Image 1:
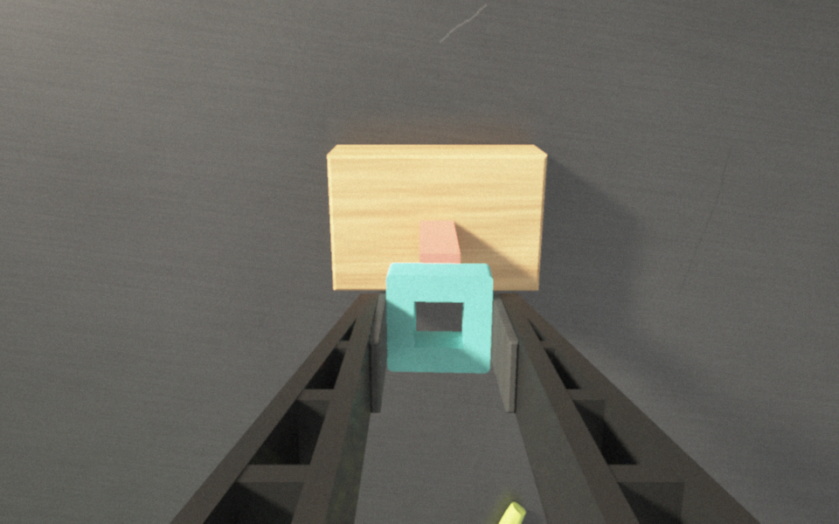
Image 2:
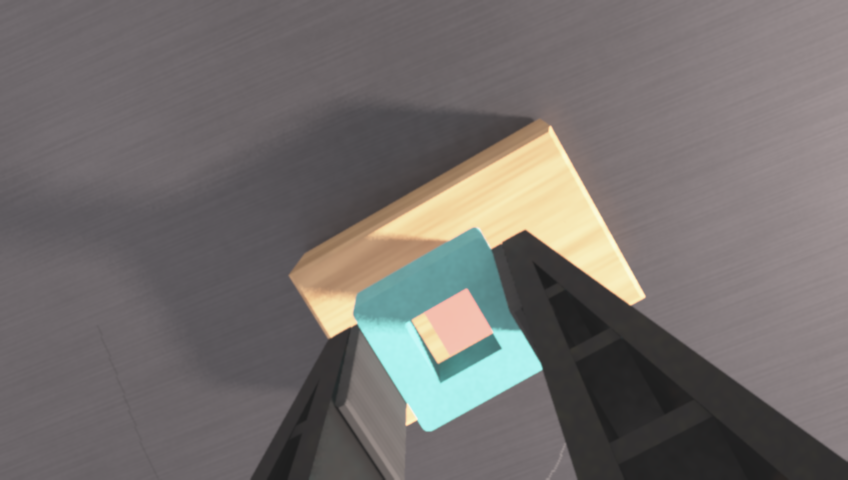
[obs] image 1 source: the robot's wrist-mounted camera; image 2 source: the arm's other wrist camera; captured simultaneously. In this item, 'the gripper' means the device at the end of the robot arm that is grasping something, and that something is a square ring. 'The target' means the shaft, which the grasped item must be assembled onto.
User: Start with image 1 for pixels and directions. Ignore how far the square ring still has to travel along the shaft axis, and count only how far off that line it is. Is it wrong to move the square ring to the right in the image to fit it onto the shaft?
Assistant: No
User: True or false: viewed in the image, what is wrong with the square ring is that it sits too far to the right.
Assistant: False
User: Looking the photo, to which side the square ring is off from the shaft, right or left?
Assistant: Left
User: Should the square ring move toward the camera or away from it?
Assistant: toward
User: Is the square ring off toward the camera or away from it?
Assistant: away
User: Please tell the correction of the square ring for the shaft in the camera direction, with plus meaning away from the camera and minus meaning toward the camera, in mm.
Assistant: -4 mm
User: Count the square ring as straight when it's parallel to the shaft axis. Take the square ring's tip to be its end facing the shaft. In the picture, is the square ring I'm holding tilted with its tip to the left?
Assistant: No
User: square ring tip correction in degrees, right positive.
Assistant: -2
